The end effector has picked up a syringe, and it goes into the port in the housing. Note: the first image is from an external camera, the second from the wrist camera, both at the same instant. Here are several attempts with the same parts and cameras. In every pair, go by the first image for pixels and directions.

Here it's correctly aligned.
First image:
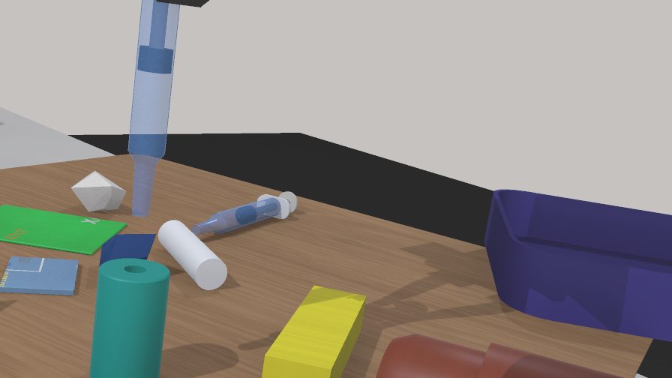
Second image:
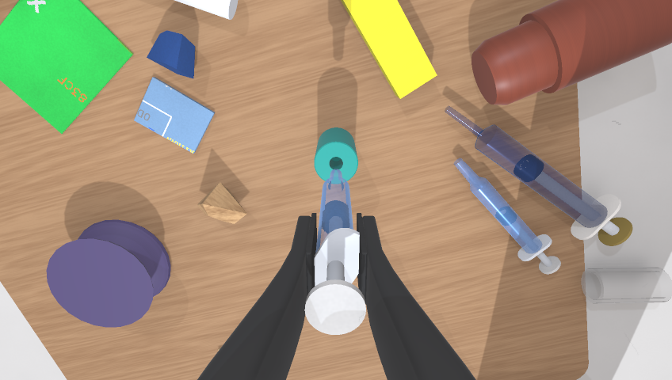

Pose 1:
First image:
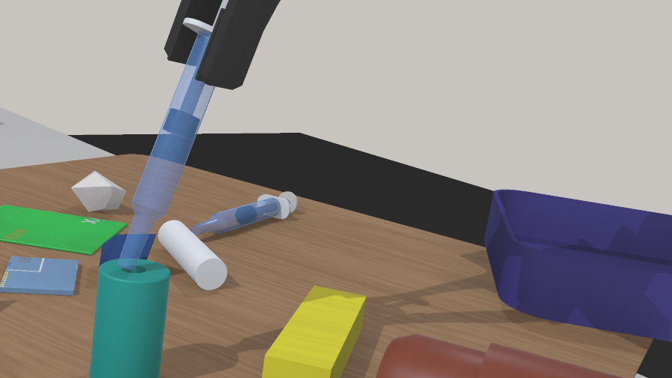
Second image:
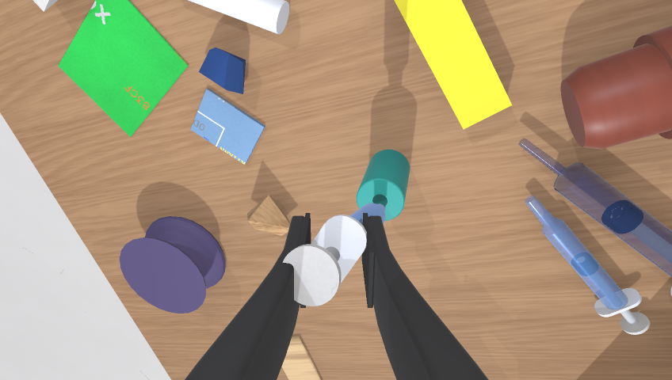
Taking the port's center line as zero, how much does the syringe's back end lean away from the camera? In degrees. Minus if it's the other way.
+14.1
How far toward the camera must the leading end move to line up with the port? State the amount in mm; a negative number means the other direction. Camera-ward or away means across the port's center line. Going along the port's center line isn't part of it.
-1.9
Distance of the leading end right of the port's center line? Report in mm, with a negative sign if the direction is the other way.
-2.6
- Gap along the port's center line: 1.0 mm

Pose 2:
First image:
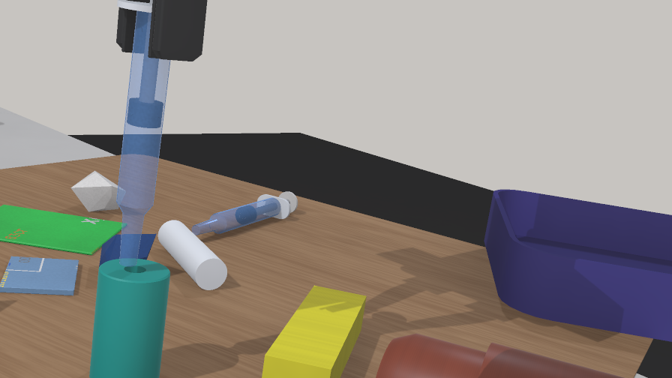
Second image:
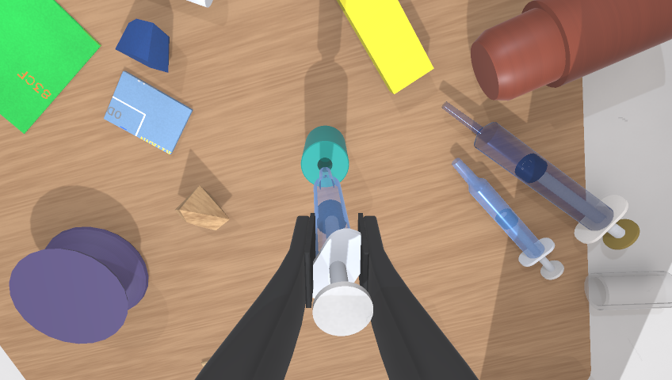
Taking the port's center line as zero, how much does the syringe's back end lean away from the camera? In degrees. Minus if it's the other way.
-2.5
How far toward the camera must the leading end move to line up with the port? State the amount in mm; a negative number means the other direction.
-1.4
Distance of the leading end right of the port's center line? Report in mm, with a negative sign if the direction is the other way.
-2.0
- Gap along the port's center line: 2.0 mm

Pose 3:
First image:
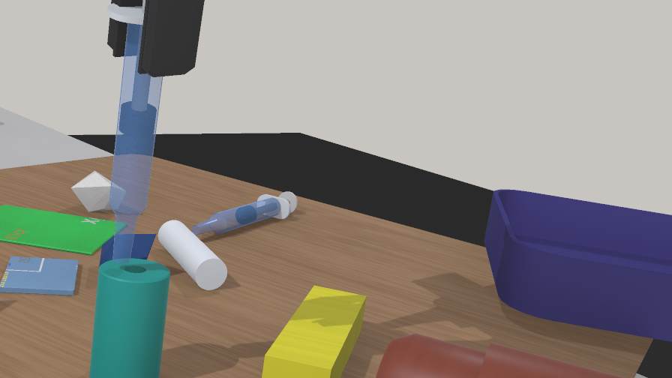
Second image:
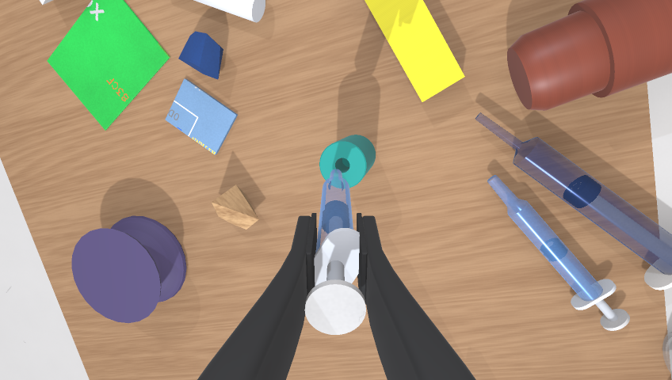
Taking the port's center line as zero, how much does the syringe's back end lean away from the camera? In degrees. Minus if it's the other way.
-14.1
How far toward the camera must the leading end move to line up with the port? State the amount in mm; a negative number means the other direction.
-0.2
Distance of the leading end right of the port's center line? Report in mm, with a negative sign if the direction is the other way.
-3.8
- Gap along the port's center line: 2.5 mm
